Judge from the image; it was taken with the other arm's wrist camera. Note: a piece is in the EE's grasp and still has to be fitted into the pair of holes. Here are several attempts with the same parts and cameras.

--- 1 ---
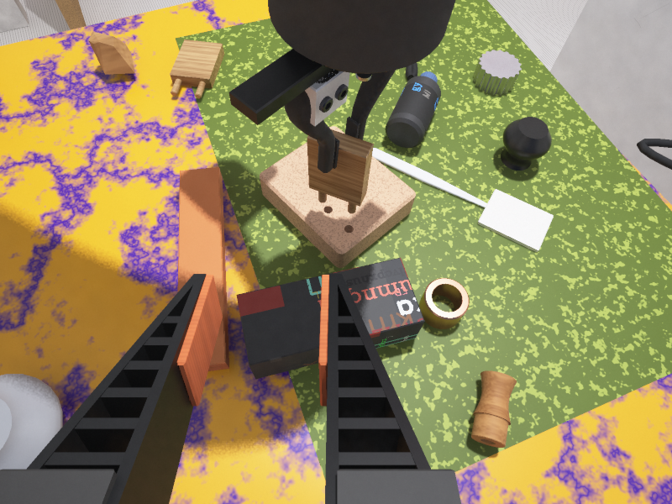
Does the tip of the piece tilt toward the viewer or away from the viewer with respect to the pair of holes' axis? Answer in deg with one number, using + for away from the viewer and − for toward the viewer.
1
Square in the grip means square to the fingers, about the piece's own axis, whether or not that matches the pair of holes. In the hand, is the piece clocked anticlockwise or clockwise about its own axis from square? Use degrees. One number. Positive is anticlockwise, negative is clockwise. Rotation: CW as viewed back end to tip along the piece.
19
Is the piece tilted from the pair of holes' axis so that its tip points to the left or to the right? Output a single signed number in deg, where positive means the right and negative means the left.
0
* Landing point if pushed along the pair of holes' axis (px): [336, 215]
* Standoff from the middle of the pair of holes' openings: 10.6 mm

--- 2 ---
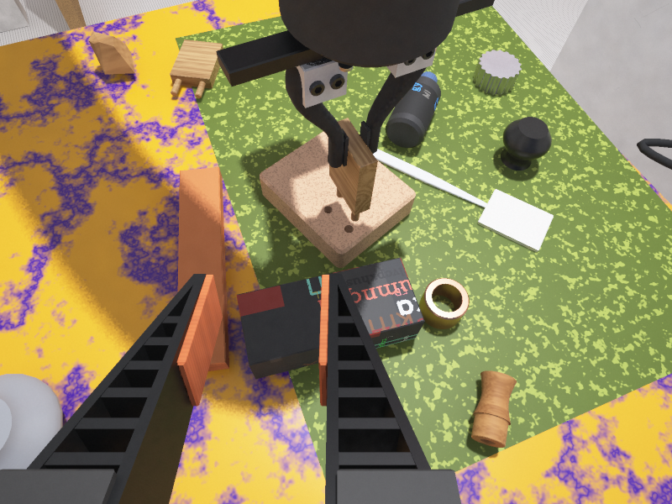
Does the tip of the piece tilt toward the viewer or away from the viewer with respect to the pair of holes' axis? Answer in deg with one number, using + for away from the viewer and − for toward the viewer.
0
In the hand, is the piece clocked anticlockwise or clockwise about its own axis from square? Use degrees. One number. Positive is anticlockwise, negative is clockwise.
0
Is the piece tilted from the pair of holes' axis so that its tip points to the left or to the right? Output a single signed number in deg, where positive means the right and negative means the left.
0
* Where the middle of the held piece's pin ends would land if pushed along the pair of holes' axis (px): [346, 215]
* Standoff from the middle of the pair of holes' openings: 8.5 mm
